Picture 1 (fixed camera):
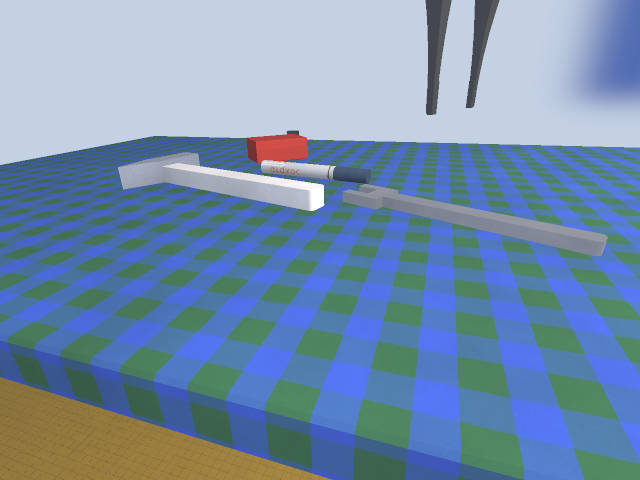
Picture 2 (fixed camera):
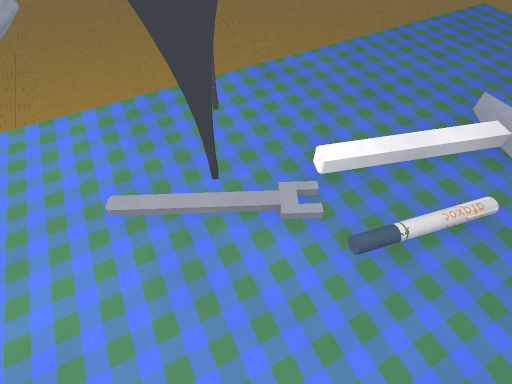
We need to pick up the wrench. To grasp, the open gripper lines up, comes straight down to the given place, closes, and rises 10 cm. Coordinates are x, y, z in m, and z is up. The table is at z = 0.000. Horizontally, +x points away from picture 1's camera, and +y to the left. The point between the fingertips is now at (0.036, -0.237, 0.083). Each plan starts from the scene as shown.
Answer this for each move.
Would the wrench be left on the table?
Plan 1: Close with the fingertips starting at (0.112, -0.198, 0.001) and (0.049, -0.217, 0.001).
Yes.
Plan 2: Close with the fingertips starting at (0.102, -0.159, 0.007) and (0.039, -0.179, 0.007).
Yes.
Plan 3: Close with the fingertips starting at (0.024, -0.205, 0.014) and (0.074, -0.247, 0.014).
Yes.
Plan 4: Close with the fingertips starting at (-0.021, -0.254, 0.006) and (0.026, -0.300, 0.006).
No.
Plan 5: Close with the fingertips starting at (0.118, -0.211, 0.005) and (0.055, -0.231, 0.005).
Yes.
